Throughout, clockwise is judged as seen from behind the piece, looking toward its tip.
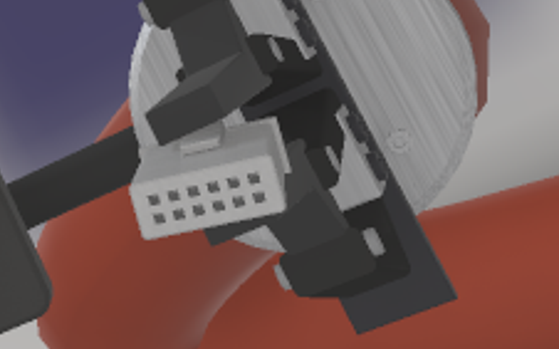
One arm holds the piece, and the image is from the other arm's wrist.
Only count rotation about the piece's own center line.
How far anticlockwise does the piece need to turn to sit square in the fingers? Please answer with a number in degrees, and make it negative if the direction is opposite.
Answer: -12

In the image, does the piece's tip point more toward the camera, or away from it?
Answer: Toward
